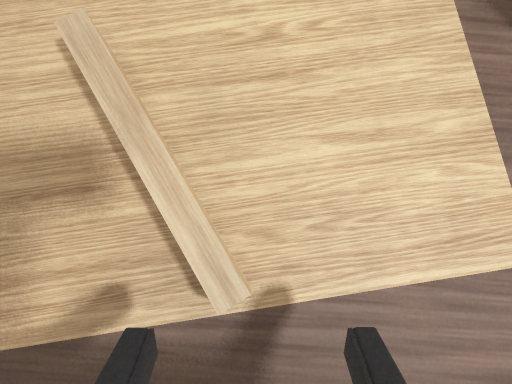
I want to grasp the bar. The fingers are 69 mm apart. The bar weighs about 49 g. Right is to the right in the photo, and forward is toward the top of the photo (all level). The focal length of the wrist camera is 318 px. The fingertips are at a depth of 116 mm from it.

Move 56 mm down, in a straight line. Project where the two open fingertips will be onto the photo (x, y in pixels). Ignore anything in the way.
(186, 312) and (315, 312)

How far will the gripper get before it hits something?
About 47 mm
